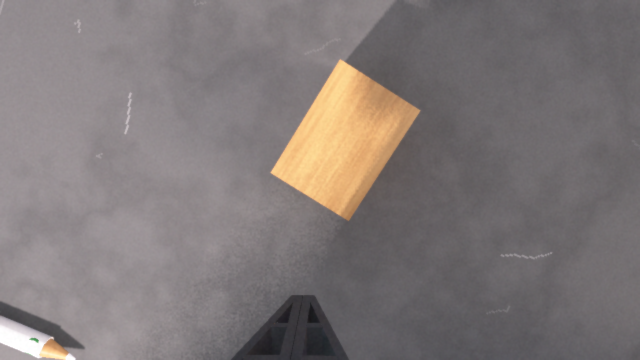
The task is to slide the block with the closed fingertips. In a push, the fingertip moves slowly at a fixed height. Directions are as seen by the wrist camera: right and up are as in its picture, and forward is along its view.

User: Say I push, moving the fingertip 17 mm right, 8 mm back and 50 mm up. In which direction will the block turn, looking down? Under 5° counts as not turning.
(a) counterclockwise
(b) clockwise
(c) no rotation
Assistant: a

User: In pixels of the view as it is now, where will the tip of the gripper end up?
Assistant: (353, 168)
